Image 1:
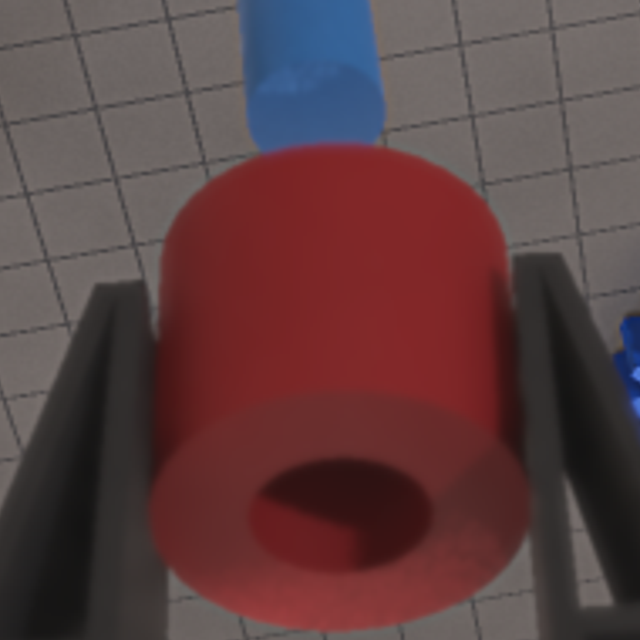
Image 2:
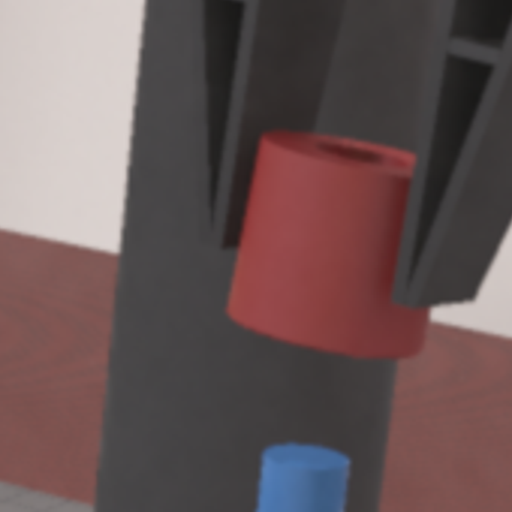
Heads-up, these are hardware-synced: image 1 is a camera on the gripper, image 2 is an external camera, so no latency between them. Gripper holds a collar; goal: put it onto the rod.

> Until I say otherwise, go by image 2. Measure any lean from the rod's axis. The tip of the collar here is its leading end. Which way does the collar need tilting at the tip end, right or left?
Right
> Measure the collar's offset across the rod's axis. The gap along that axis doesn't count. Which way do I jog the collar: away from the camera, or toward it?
toward
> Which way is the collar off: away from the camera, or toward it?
away
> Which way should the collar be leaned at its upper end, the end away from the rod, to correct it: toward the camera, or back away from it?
Toward the camera
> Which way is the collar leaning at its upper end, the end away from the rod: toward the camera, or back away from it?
Back away from it
